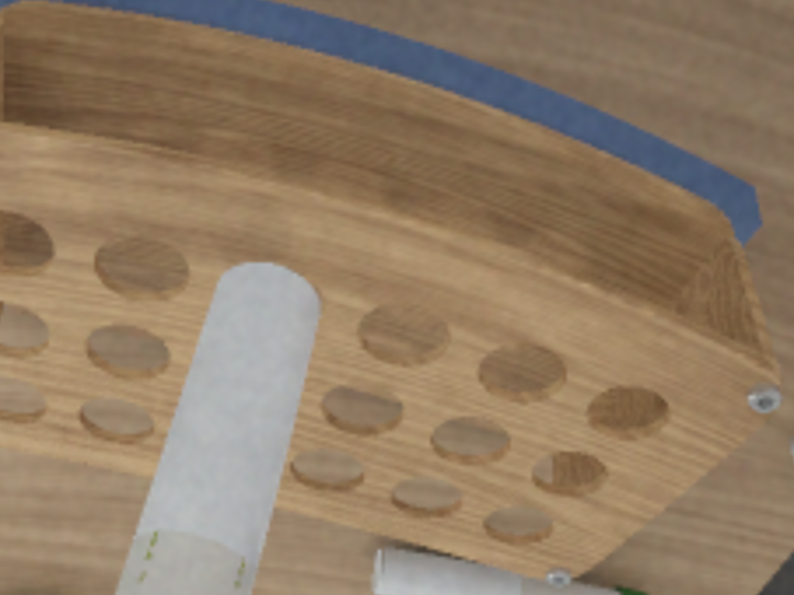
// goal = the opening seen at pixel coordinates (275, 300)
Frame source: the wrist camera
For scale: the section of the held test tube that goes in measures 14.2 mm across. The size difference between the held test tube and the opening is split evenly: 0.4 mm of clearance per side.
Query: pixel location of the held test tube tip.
(269, 296)
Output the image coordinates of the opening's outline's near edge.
(279, 266)
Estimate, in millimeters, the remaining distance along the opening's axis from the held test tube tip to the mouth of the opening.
13.7 mm
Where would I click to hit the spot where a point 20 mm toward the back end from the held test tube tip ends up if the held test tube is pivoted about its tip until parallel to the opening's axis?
(254, 409)
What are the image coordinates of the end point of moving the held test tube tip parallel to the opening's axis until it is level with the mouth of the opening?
(277, 231)
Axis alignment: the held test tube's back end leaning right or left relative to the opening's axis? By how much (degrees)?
6° left
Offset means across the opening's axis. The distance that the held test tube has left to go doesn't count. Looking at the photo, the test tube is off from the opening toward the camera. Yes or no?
Yes
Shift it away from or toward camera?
Away
